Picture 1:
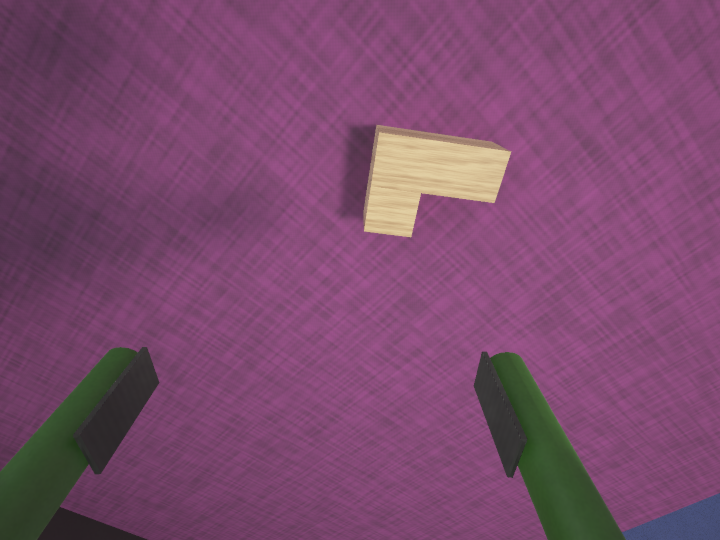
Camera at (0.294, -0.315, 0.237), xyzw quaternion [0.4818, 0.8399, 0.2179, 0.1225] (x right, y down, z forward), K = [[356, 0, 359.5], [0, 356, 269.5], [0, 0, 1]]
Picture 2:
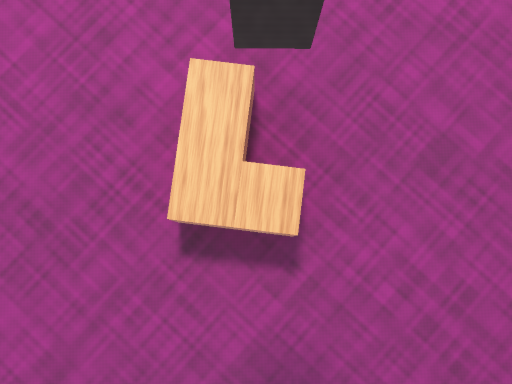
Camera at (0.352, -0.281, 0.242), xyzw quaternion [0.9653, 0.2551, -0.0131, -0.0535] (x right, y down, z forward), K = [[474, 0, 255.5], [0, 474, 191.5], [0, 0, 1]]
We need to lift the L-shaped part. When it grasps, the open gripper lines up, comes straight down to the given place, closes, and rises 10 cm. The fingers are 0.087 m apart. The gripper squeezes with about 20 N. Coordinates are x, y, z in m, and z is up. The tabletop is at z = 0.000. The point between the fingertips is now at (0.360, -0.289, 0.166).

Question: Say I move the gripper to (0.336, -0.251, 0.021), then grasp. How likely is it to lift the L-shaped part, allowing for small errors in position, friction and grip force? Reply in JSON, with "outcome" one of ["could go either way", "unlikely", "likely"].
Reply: {"outcome": "unlikely"}

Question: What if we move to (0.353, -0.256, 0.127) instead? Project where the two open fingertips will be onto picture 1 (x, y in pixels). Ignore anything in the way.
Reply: (298, 311) and (527, 315)

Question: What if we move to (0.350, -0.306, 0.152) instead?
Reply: (128, 285) and (440, 290)

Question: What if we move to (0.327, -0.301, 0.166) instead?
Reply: (138, 248) and (529, 254)
